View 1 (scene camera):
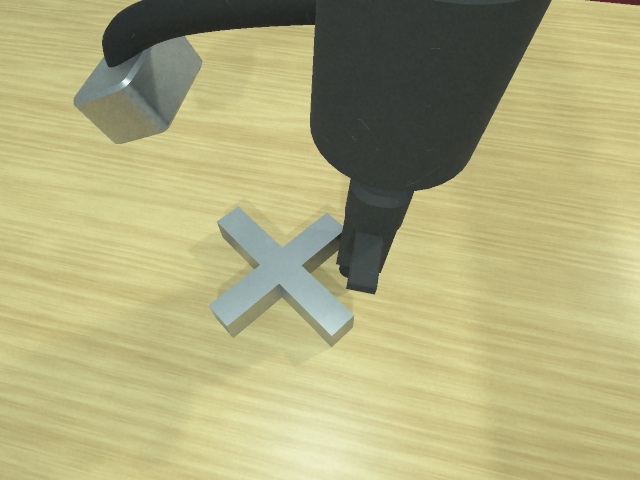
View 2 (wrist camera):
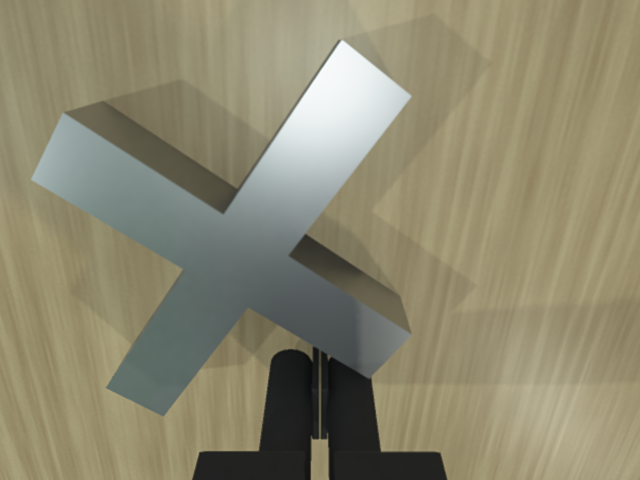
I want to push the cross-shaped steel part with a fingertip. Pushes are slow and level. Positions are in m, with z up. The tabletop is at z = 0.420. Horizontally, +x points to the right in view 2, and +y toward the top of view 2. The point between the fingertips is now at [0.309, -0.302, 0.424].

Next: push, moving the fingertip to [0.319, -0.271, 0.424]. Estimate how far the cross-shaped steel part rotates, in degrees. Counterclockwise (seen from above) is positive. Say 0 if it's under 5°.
30

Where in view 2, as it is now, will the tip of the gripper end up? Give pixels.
[359, 274]

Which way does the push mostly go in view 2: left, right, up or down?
up

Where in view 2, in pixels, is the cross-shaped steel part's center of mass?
[242, 246]

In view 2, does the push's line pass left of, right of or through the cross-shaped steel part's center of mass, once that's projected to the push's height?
Right of it
